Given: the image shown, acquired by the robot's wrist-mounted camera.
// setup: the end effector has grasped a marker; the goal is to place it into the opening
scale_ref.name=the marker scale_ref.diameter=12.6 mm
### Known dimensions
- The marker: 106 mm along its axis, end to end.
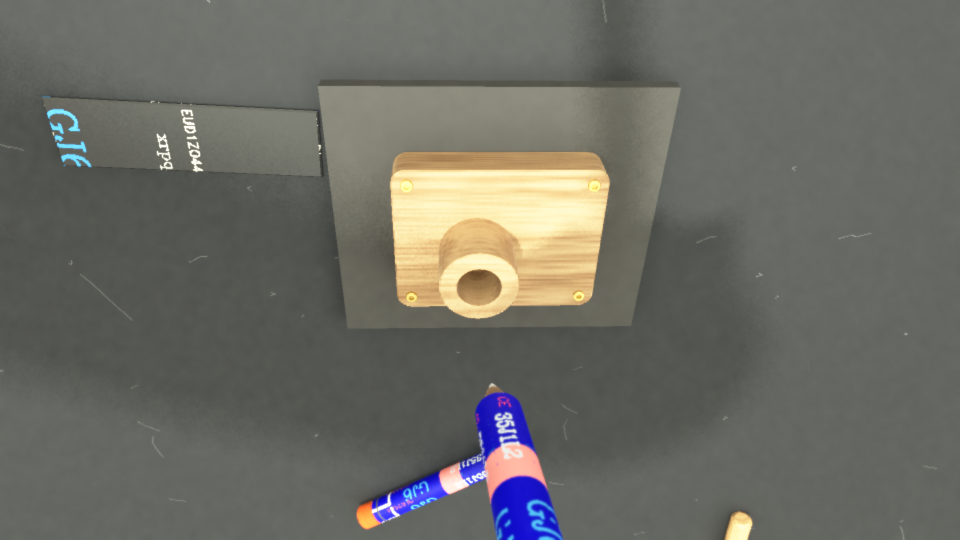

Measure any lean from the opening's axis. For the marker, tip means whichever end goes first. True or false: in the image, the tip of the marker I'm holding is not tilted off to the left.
False
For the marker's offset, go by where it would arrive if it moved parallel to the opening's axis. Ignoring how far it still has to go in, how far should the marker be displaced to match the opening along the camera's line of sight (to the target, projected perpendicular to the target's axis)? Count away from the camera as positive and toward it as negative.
-4.9 mm
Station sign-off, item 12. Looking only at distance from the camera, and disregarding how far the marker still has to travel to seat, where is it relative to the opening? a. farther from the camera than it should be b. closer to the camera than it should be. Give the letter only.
a
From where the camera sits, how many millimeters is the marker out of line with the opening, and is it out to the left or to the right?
1.5 mm, to the right
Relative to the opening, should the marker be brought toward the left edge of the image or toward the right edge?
It should be brought toward the left edge.
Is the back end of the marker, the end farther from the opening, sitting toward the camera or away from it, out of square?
Toward the camera
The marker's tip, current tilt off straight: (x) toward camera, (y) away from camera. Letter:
y
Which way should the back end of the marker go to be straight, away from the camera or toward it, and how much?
Away from the camera, 17 degrees.
